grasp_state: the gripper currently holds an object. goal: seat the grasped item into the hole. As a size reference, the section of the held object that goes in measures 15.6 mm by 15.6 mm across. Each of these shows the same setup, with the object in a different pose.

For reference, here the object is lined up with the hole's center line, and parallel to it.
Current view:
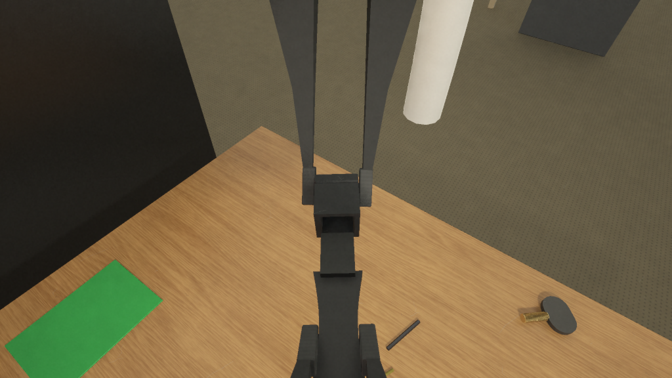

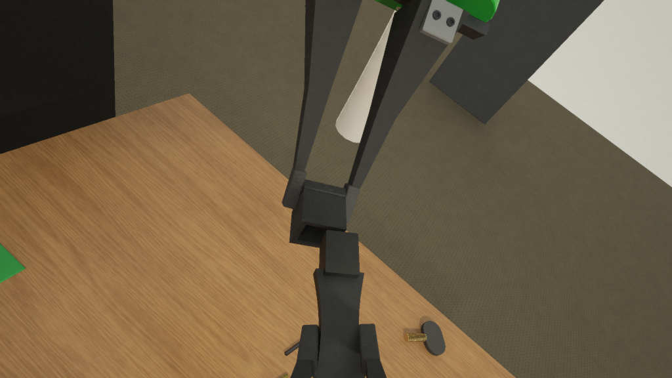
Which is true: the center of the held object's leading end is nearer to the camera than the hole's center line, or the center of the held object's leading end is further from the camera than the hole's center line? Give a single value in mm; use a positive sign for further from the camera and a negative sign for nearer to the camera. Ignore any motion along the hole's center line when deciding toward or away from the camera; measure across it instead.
-2.9
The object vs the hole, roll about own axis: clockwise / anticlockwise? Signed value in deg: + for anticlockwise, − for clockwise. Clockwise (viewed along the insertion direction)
8
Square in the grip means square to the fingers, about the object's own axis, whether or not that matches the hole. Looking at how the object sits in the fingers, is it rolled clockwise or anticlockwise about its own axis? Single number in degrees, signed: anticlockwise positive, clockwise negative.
-15
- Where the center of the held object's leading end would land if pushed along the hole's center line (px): (338, 233)

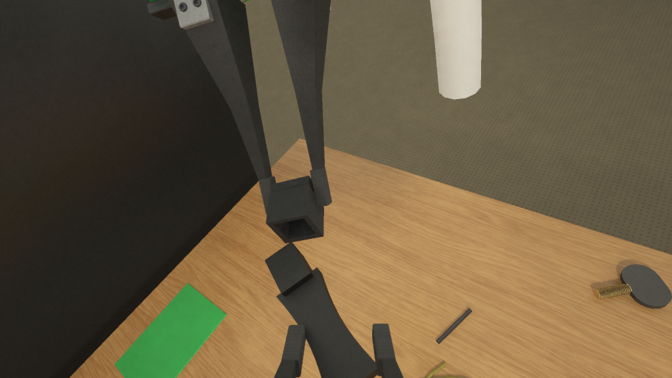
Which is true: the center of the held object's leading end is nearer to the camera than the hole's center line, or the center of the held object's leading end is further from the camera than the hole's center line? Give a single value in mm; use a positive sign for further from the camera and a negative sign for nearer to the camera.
2.5
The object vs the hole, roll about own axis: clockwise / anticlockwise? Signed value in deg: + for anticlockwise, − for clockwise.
-2
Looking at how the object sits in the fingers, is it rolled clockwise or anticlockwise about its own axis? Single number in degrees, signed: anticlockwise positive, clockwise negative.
18
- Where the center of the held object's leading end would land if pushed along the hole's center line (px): (286, 231)

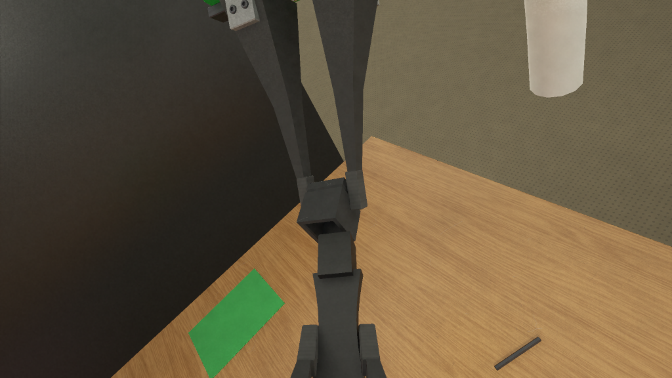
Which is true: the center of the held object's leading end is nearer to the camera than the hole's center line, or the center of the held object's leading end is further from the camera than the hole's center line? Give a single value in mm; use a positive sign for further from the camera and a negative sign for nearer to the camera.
-3.4
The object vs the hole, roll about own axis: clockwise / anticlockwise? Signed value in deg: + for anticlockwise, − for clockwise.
-16
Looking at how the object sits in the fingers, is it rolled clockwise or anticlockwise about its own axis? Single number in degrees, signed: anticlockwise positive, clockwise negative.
11
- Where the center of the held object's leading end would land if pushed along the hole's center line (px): (339, 231)

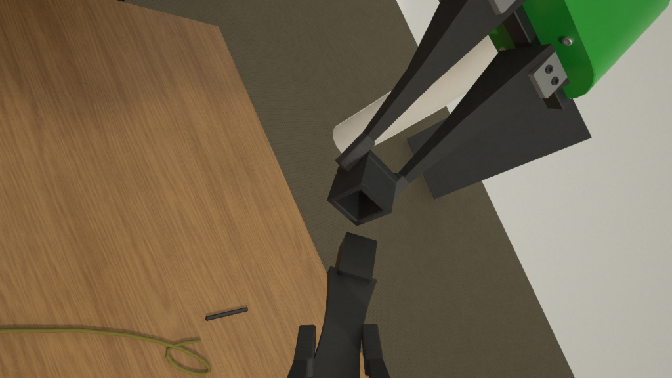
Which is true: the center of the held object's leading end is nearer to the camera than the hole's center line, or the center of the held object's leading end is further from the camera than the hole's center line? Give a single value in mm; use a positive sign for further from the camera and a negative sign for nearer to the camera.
15.4
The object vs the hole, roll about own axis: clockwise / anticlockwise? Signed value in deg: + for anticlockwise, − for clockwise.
32
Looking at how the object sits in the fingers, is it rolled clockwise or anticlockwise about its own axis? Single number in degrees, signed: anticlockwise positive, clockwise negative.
-14
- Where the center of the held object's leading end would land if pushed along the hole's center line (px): (361, 226)

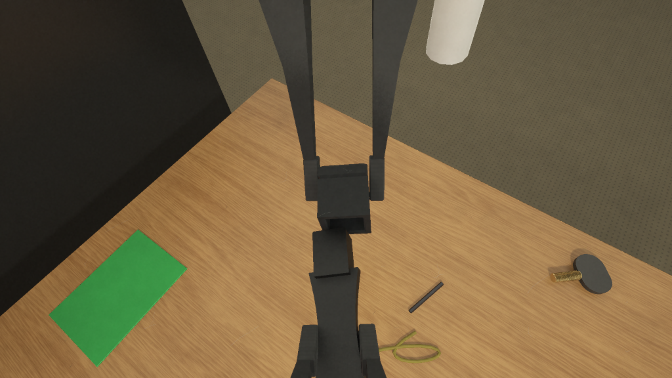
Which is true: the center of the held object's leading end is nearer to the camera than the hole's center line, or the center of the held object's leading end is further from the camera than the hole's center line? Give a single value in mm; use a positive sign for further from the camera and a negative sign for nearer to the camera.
9.8
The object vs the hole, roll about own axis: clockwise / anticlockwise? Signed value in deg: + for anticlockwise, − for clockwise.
7
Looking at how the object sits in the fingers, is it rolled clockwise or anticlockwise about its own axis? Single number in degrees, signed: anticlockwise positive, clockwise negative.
11
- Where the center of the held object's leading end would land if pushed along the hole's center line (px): (332, 233)
